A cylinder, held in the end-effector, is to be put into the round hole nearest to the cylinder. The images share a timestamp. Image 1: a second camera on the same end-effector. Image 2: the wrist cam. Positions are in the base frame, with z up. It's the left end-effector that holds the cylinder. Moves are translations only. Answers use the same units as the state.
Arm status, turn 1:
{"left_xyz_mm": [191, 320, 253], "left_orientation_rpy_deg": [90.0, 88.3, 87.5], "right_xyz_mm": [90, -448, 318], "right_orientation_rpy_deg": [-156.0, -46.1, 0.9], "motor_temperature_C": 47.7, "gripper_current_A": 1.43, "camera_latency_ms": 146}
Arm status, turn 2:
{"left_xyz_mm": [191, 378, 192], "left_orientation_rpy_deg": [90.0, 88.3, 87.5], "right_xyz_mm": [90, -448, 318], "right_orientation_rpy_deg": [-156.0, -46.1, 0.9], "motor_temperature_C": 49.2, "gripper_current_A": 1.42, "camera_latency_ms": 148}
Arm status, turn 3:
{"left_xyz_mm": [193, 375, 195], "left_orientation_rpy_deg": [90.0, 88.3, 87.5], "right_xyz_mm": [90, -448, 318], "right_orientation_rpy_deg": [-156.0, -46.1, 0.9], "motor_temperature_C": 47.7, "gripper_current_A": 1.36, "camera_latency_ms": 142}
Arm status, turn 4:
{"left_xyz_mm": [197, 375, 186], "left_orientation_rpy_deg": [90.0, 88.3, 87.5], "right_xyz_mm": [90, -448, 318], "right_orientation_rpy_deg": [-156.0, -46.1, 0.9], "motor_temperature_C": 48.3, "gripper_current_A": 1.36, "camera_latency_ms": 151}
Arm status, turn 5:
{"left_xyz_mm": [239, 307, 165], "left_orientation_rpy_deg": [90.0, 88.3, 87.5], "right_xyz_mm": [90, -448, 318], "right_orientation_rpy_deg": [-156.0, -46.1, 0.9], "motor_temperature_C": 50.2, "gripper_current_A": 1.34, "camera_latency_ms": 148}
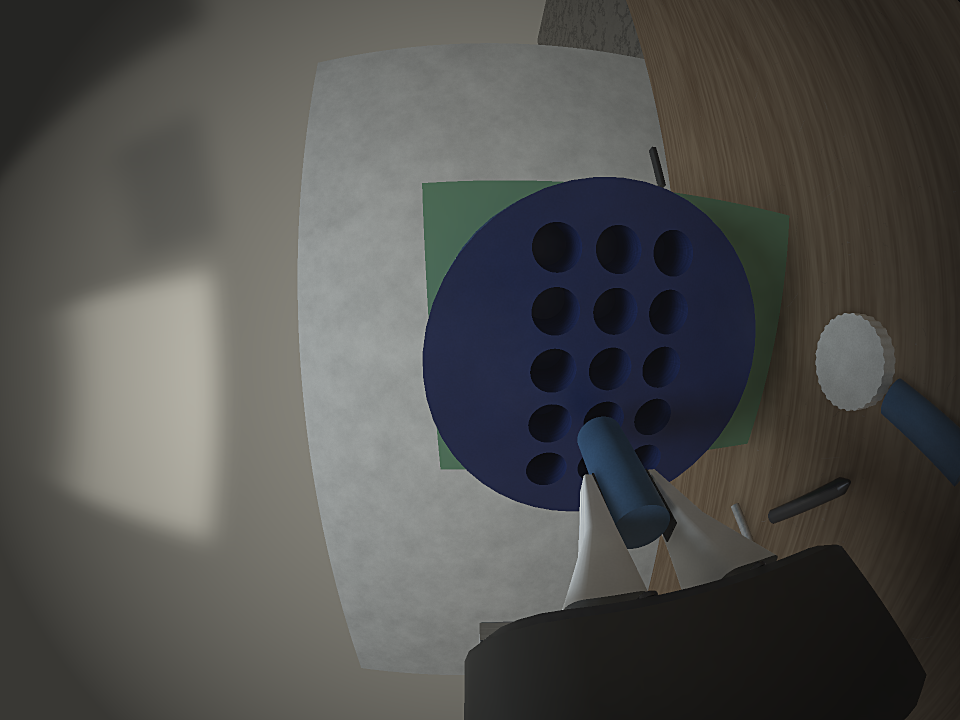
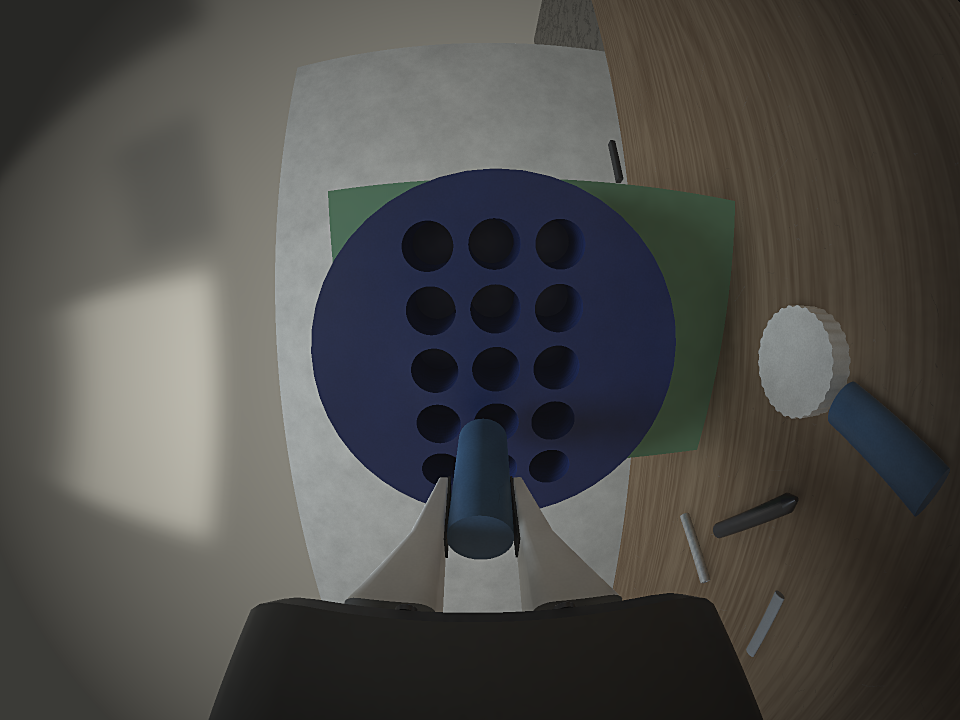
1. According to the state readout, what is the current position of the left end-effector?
[239, 307, 165]
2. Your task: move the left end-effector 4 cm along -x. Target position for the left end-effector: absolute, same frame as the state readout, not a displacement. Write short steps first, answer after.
Now at [239, 307, 165]
Move by [-40, 0, 0]
x: 239 - 40 = 199
y: 307 + 0 = 307
z: 165 + 0 = 165
So: [199, 307, 165]
